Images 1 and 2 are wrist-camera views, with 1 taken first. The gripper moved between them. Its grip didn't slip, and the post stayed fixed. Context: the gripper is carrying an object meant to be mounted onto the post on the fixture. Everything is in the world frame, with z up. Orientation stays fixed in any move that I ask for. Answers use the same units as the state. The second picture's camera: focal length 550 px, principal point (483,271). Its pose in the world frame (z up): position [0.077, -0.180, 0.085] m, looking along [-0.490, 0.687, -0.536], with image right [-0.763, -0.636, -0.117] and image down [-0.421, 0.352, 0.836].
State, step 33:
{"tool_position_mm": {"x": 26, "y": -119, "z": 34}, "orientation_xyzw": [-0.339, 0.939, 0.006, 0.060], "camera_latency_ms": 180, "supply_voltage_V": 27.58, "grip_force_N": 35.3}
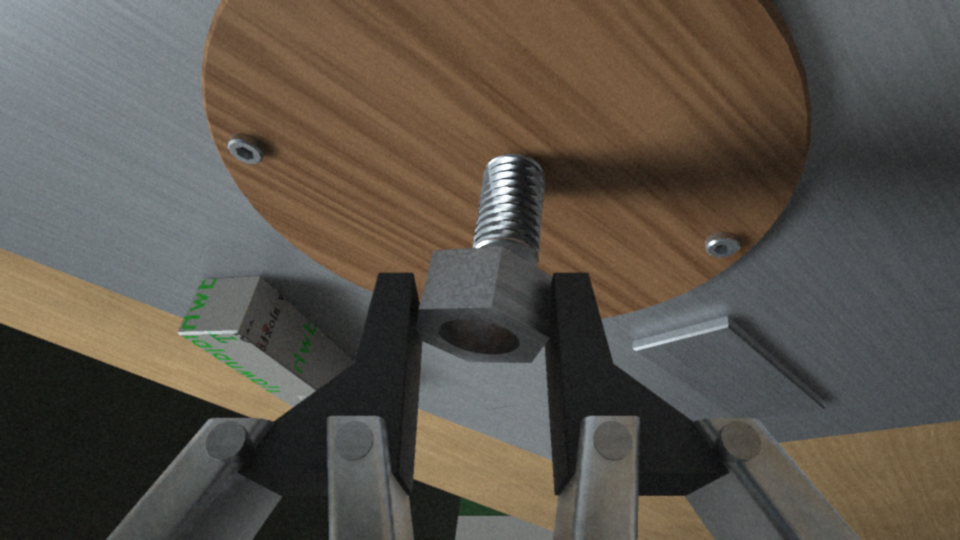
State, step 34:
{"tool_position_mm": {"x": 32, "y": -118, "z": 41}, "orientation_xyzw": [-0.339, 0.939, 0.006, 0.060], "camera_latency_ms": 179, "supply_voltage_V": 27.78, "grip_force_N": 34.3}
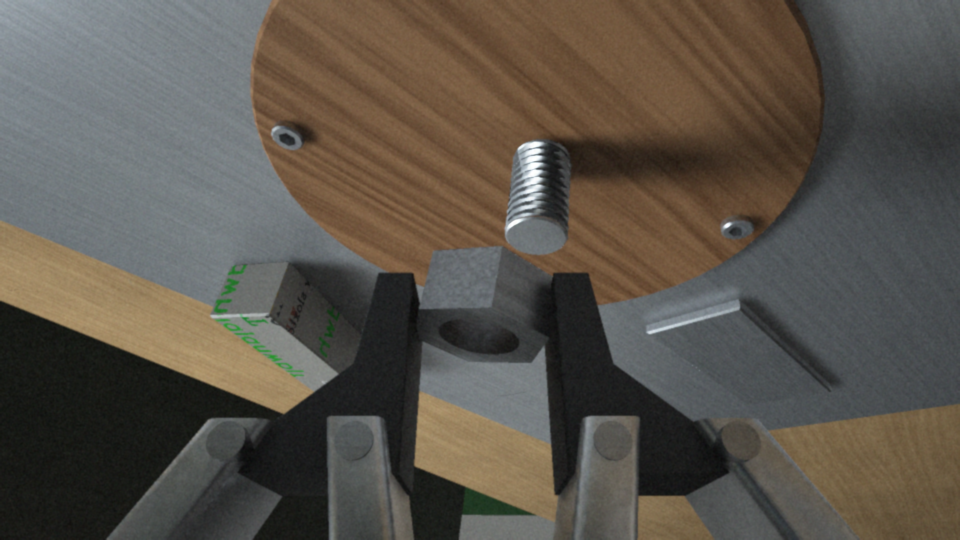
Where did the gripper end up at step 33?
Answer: {"x": 26, "y": -119, "z": 34}

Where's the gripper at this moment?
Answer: {"x": 32, "y": -118, "z": 41}
